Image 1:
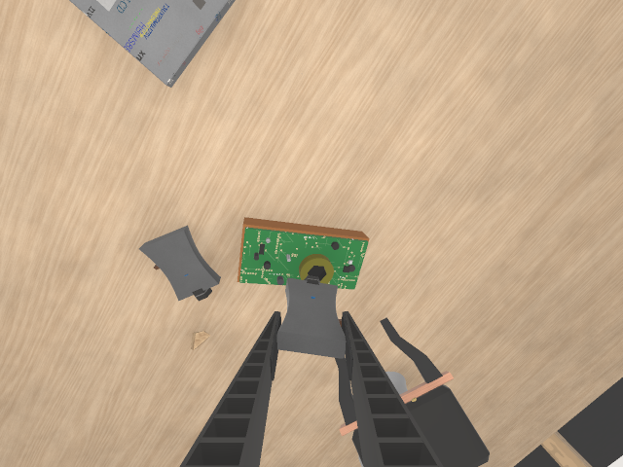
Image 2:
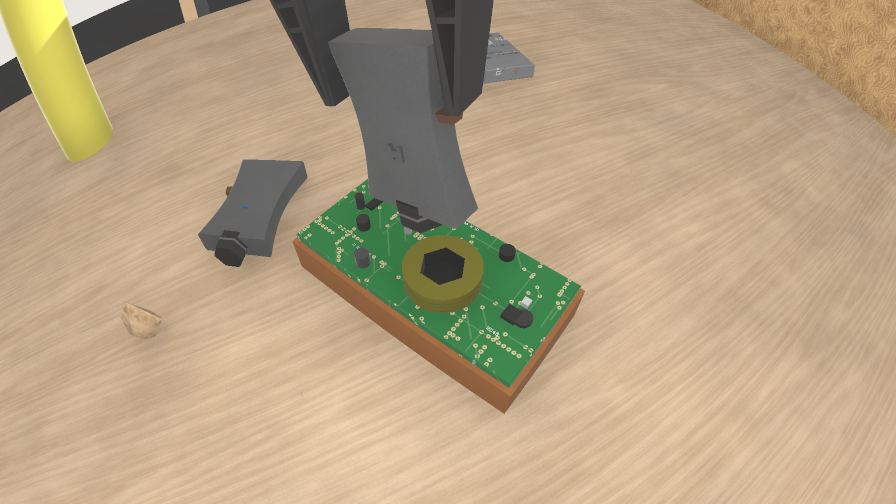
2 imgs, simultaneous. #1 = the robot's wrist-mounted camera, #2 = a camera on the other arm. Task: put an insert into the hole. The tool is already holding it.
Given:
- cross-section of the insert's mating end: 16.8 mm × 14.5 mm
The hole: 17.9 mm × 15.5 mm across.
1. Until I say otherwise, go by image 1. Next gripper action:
Swing the insert's rear end 9° right and 6° away from the camera, pivoting on its tip. Shift the insert 7 mm right and 5 mm away from the camera. Then slide it straight in.
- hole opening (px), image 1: x=317, y=273
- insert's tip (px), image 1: x=311, y=283
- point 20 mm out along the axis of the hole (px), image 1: x=322, y=286
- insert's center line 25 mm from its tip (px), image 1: x=311, y=302
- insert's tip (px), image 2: x=424, y=218
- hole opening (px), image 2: x=442, y=265
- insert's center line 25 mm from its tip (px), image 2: x=411, y=157
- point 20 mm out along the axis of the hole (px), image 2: x=442, y=229
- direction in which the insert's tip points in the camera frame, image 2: [0.13, 0.72, 0.68]
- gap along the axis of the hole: 19 mm
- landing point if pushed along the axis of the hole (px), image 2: x=426, y=252
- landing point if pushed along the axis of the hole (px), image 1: x=307, y=271

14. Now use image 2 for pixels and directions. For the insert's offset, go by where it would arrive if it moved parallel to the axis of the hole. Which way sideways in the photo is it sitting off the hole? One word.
left

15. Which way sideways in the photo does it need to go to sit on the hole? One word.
right
